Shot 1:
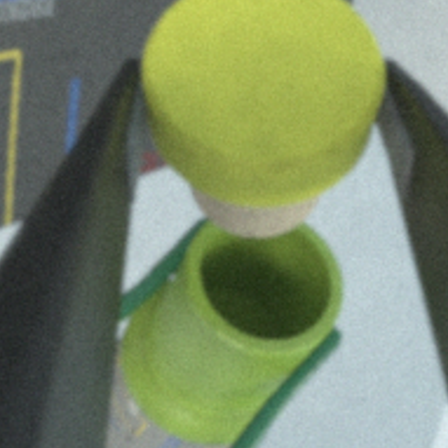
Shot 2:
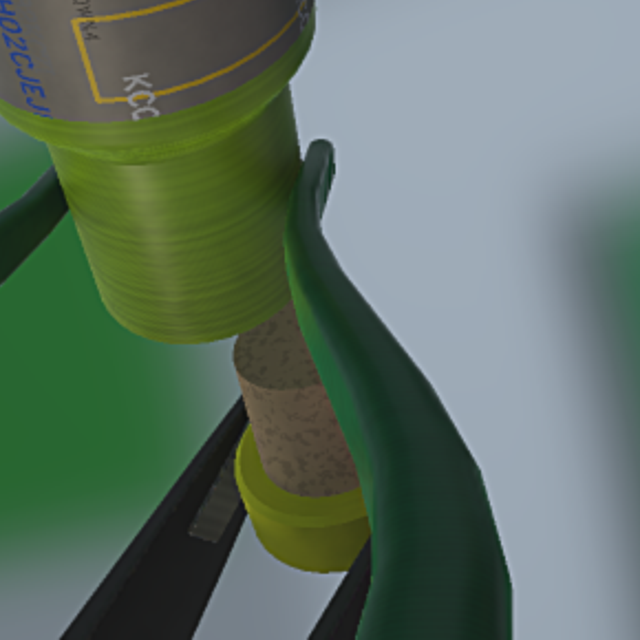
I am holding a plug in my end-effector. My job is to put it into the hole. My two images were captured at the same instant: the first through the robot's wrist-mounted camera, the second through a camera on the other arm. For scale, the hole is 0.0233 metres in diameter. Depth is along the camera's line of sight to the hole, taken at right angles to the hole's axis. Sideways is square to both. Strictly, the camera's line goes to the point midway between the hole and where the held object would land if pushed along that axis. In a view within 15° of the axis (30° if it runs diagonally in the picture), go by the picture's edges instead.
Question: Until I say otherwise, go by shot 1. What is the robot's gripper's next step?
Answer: Swing the plug's rear end 11 degrees right and 10 degrees farther from the camera, pivoting on its leading end. Shift the plug 10.0 mm right and 3.3 mm closer to the camera. Then slide it straight in.

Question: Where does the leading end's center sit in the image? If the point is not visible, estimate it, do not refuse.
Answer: [256, 176]

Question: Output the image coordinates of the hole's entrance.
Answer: [266, 277]

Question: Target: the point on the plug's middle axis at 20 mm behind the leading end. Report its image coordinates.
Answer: [261, 107]

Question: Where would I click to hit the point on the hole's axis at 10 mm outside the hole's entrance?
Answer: [284, 250]

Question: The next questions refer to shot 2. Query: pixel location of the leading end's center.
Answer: [304, 336]

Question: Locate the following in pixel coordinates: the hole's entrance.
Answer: [208, 257]

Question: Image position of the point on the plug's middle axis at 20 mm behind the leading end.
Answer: [336, 437]

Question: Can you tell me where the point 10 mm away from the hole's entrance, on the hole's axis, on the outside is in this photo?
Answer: [220, 305]

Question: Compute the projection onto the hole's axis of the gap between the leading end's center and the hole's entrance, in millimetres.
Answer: 18.8

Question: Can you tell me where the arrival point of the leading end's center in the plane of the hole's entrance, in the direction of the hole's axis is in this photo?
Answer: [288, 248]

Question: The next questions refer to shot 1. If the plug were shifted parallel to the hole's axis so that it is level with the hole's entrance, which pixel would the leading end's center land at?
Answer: [225, 232]
